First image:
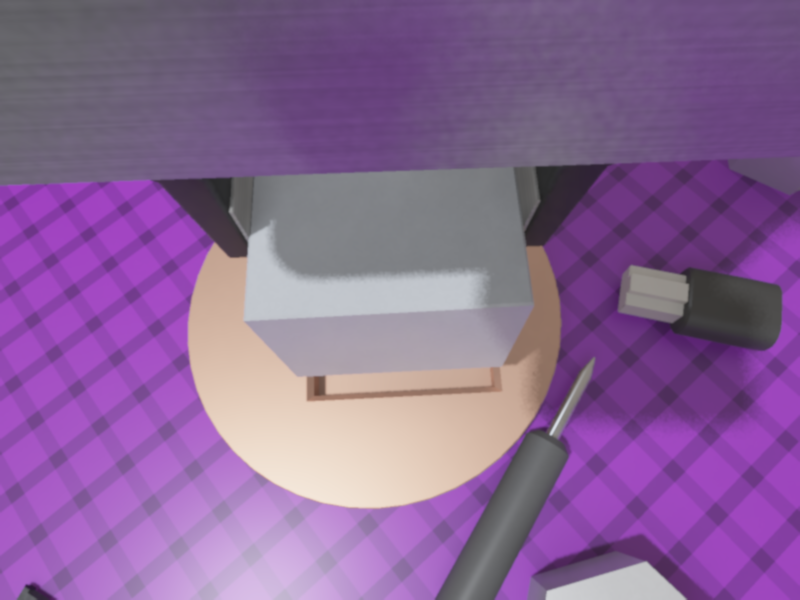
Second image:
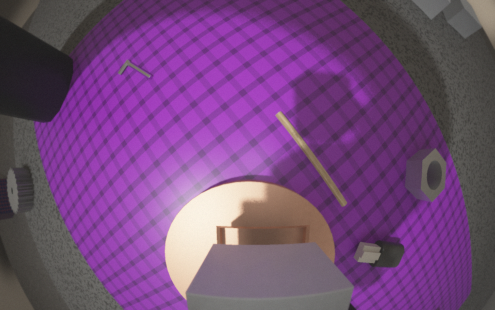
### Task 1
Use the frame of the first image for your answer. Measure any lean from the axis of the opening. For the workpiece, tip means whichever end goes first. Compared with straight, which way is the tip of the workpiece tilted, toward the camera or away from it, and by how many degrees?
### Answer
Toward the camera, 2°
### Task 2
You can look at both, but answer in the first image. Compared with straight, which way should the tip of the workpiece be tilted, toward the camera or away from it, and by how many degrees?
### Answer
Away from the camera, 2°
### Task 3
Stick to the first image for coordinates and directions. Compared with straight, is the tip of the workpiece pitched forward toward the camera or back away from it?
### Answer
The tip is pitched forward toward the camera.
